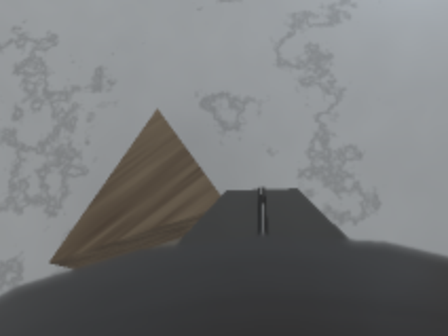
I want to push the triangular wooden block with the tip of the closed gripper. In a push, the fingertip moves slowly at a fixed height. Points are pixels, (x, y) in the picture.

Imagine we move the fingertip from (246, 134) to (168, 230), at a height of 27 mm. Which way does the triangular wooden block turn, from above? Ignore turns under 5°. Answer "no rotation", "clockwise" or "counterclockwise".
clockwise

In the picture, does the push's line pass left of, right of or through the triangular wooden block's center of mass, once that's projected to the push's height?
Right of it

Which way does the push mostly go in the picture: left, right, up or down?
down
